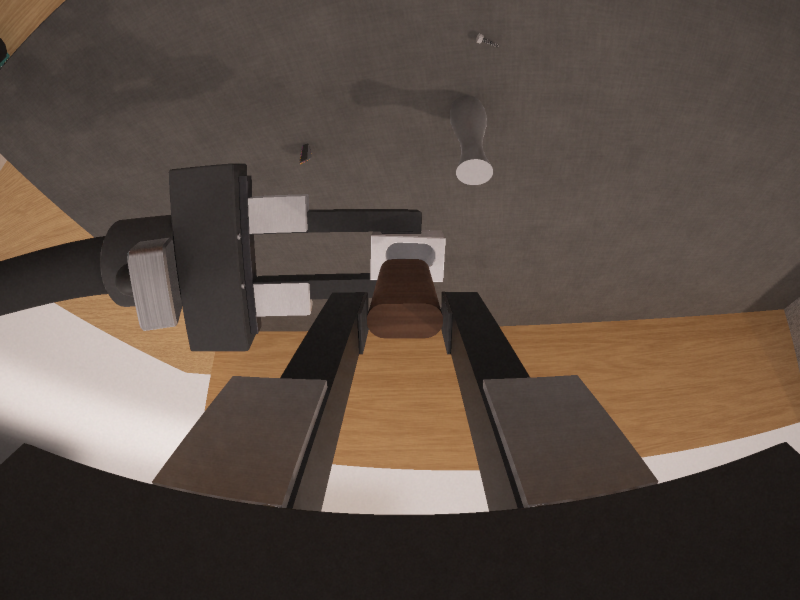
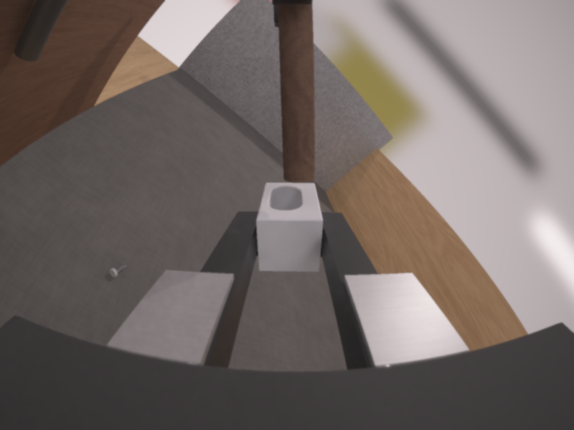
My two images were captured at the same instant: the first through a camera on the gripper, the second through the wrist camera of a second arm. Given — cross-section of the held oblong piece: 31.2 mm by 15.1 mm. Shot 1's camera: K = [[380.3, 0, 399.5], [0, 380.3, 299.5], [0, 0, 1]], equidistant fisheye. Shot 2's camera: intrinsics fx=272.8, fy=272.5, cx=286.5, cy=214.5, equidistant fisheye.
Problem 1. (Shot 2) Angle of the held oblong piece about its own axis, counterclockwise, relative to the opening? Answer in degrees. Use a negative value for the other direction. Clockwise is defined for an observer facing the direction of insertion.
2
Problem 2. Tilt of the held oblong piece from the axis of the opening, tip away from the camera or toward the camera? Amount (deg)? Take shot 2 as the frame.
0 deg
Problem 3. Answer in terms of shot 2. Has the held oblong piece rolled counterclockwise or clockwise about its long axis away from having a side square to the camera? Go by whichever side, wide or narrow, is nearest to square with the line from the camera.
Counterclockwise
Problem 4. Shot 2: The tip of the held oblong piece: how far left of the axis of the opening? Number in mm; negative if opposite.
-6.5
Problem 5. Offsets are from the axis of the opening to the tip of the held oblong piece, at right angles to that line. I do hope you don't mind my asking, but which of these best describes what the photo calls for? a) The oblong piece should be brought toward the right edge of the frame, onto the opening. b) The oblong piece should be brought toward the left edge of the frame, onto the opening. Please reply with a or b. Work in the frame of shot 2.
b
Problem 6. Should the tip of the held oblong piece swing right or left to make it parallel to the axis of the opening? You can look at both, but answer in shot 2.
Left
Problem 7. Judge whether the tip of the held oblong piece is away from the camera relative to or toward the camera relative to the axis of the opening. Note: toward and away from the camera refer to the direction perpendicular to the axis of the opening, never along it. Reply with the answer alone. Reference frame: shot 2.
Toward
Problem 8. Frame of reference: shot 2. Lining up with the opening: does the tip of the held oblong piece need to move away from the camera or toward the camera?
Away
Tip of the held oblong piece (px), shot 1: [404, 270]
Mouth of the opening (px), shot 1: [410, 255]
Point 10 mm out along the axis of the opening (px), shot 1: [410, 259]
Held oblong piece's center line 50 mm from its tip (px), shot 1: [404, 293]
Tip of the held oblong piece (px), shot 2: [298, 172]
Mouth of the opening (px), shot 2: [285, 196]
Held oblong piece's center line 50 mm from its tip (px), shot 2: [296, 73]
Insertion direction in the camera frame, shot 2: [-0.01, 0.89, 0.45]
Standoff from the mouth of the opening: 14.9 mm
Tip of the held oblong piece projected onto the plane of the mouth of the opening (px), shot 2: [297, 199]
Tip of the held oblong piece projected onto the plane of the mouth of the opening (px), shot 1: [404, 265]
